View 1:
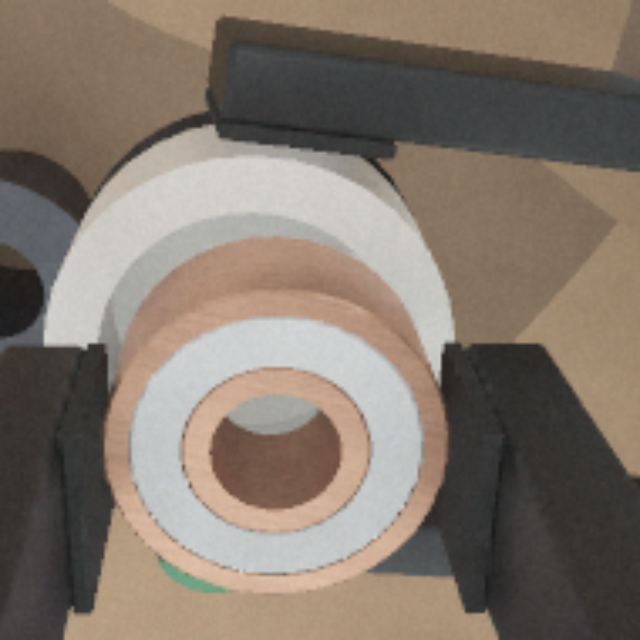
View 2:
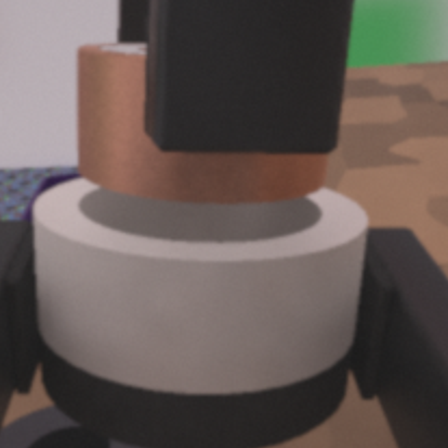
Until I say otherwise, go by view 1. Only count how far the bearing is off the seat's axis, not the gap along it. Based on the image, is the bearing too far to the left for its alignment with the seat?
No
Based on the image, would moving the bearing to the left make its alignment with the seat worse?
No
